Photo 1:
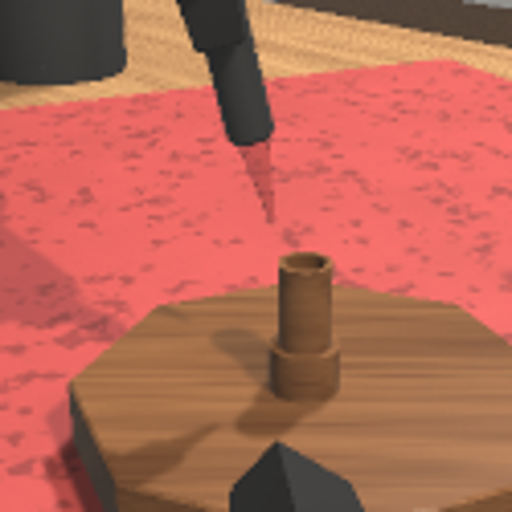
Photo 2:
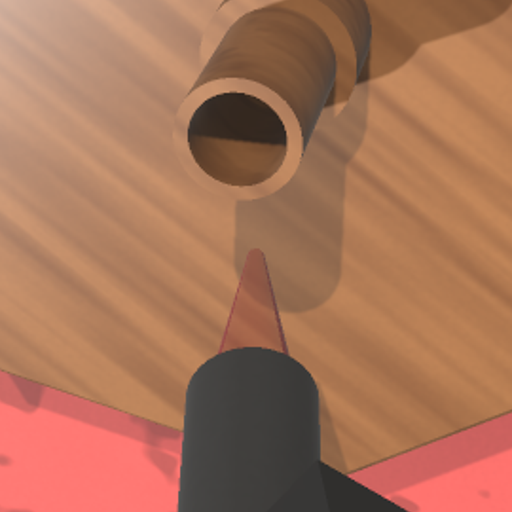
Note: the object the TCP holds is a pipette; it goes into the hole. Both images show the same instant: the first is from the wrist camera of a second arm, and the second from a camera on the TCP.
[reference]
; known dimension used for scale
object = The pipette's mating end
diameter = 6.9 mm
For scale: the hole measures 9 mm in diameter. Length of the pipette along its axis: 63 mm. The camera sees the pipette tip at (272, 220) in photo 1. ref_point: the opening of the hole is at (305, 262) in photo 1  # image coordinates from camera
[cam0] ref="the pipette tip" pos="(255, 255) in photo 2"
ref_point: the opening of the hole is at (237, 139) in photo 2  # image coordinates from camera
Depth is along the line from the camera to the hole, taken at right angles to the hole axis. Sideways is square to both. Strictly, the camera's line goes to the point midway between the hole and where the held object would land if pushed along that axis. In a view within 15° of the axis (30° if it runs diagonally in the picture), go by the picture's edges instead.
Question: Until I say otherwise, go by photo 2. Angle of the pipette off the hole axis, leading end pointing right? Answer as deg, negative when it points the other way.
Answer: -12
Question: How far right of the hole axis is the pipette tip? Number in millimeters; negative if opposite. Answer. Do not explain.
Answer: 6
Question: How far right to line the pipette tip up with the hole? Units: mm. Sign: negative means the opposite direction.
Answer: -6
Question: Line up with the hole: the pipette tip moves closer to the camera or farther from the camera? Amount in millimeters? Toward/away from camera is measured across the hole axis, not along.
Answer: 5 mm closer
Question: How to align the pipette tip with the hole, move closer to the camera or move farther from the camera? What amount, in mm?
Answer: 5 mm closer
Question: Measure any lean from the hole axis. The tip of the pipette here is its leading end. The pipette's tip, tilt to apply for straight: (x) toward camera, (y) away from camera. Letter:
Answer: y
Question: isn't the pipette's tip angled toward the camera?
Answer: yes
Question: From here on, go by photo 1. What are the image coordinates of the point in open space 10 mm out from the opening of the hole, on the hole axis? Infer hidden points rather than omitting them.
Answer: (305, 218)
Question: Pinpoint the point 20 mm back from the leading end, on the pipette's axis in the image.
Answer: (250, 132)
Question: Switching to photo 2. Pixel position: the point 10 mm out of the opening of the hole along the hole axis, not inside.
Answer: (212, 186)
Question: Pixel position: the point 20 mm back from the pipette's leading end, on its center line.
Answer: (252, 404)
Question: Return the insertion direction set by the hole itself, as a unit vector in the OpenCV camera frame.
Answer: [0.19, -0.38, 0.90]
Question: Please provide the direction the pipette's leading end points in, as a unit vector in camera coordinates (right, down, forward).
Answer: [0.01, -0.51, 0.86]
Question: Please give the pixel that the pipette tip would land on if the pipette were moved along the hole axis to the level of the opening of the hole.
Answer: (273, 214)
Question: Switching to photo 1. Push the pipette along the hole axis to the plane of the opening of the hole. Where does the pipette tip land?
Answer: (272, 255)
